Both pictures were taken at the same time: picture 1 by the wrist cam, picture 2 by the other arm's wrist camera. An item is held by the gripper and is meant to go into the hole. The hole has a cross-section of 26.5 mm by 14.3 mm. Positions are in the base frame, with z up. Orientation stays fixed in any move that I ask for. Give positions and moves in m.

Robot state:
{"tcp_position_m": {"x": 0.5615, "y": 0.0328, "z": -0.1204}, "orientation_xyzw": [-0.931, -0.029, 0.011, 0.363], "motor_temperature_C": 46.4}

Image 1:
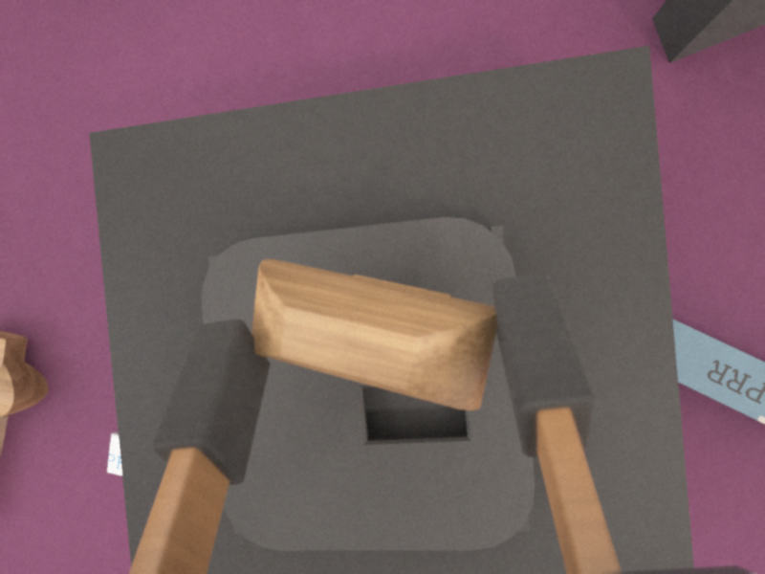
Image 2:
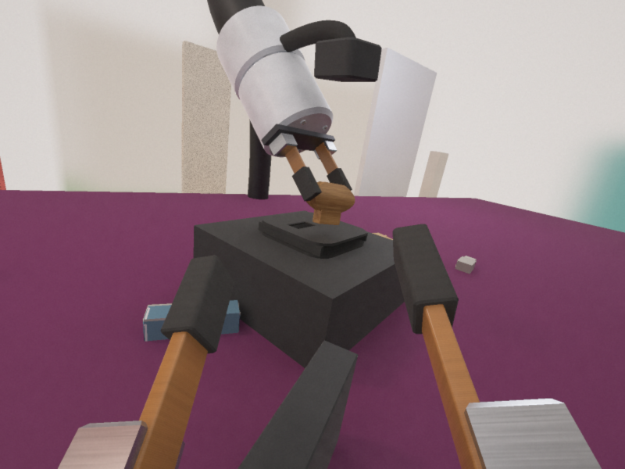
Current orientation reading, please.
[-0.931, -0.029, 0.011, 0.363]
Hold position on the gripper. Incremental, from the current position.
{"x": 0.0000, "y": 0.0000, "z": 0.0000}
